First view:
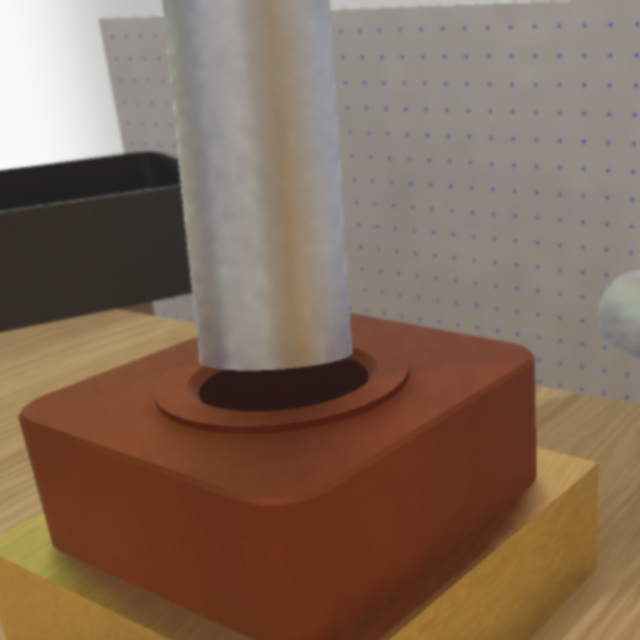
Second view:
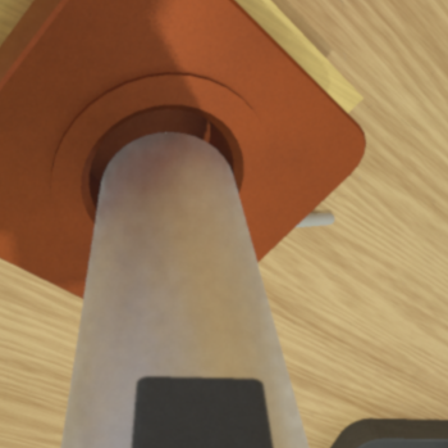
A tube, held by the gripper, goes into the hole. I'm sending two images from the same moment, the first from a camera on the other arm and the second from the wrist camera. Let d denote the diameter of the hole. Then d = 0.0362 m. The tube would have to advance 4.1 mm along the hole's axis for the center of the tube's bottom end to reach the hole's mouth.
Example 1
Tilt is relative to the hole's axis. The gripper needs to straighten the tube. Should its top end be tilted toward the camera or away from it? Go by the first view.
toward
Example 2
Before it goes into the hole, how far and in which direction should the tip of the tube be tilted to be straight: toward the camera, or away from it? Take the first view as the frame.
10° away from the camera
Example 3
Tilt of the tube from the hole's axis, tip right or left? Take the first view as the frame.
Left
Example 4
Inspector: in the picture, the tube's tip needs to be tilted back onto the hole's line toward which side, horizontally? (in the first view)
Right
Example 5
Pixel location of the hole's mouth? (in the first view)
(283, 373)
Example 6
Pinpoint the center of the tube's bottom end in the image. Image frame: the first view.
(277, 356)
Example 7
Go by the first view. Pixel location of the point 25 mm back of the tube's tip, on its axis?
(266, 236)
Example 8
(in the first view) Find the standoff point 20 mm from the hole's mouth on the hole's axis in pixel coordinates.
(271, 283)
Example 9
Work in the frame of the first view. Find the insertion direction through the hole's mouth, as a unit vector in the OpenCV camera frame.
[0.04, 0.90, 0.43]
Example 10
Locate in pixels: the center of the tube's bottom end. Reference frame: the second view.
(168, 194)
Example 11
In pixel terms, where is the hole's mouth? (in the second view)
(164, 182)
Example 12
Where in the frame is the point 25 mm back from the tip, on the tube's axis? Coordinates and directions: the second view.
(171, 258)
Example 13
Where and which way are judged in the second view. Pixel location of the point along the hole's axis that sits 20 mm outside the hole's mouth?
(184, 230)
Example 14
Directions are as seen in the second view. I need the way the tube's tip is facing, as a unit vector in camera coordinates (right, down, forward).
[-0.03, -0.51, 0.86]
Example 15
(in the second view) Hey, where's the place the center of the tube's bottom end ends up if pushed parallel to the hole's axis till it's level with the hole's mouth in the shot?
(164, 185)
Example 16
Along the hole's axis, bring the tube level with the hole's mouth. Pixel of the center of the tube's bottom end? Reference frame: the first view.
(279, 374)
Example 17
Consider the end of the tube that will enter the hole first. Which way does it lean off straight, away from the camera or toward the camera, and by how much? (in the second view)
Away from the camera, 5°
